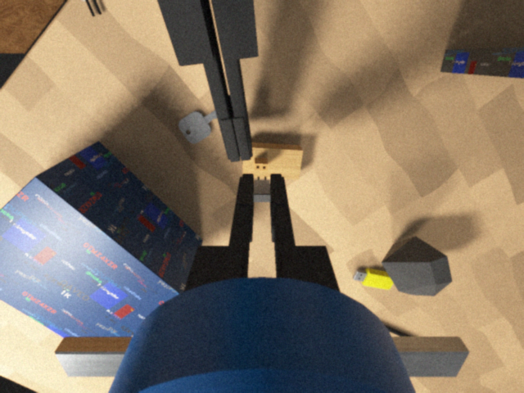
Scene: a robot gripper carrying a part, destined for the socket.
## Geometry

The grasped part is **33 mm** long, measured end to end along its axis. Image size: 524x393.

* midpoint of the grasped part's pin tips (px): (261, 177)
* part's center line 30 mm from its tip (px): (261, 196)
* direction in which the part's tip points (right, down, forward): [0.00, -0.47, 0.88]
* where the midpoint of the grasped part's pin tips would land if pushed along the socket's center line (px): (261, 170)
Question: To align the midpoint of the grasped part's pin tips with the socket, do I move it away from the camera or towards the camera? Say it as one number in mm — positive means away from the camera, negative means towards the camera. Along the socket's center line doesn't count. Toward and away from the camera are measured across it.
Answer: -3
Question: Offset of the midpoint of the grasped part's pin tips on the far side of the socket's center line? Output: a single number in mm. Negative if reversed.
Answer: 3
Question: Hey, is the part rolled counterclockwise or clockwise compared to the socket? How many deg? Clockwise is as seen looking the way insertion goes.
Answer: Hard to tell from this view: probably between 19° clockwise and 11° counterclockwise. A closer look or another angle would help.
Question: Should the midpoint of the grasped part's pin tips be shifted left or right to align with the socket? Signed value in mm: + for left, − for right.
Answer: 0
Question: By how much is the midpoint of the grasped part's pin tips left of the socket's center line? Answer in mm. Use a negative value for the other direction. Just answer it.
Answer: 0
